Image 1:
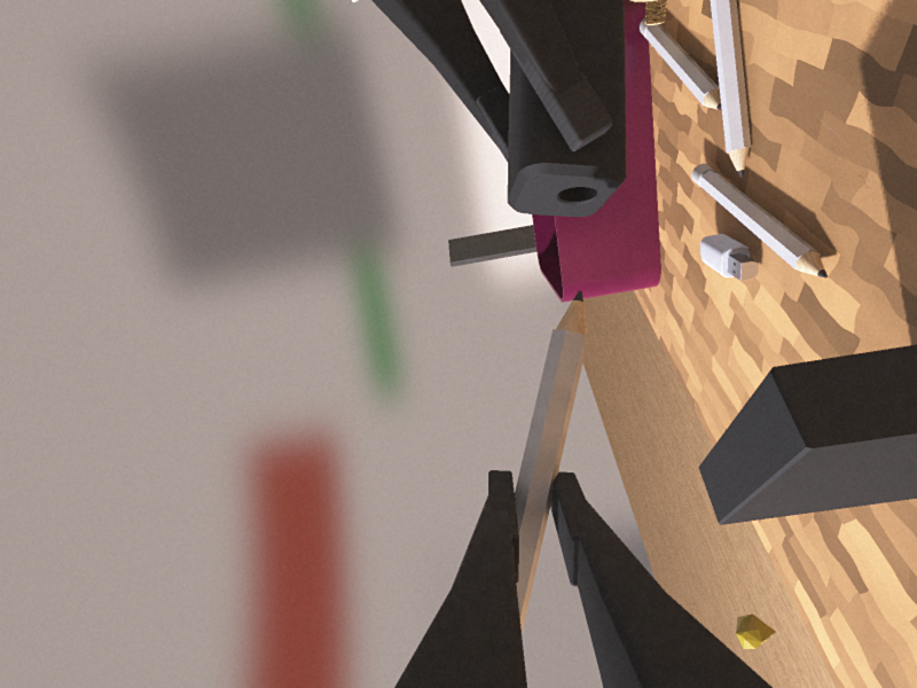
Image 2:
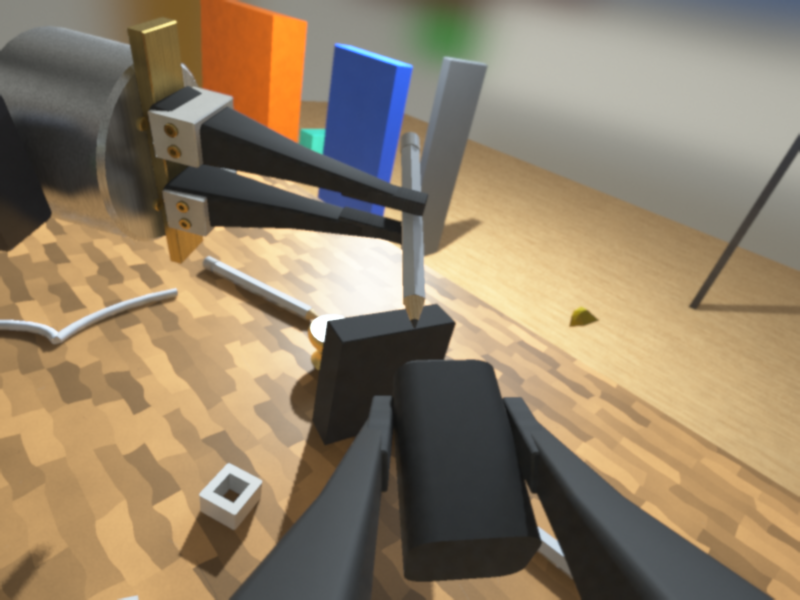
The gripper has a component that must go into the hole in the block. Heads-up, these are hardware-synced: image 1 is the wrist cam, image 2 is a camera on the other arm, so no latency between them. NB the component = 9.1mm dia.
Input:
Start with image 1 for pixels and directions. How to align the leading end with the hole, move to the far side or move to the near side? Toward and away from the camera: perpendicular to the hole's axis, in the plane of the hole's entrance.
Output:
far side

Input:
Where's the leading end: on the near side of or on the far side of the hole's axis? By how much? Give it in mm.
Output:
near side, 3.4 mm

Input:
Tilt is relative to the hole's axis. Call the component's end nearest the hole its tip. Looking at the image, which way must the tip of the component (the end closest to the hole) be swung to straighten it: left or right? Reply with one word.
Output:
left

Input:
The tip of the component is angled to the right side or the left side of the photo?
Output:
It is angled to the right side.
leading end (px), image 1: (580, 291)
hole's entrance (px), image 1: (577, 196)
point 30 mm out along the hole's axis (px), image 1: (577, 309)
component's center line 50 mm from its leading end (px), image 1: (534, 492)
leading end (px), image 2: (414, 327)
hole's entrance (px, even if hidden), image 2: (434, 391)
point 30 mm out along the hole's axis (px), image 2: (423, 319)
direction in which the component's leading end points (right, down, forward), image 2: [0.00, 0.82, -0.57]
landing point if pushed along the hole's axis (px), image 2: (422, 391)
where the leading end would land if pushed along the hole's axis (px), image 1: (580, 190)

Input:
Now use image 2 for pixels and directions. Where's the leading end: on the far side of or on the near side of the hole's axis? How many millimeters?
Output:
near side, 0.9 mm

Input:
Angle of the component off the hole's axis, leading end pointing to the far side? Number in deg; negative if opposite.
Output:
11

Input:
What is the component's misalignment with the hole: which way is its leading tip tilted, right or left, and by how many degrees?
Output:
Left, 5 degrees
